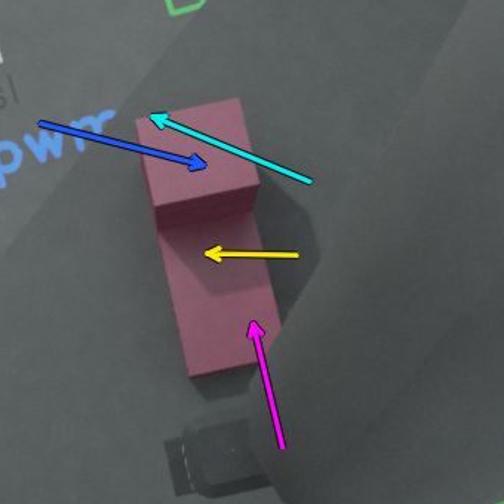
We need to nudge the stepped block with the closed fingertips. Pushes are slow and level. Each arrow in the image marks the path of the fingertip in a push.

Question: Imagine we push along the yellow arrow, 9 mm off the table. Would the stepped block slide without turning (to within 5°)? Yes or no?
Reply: No
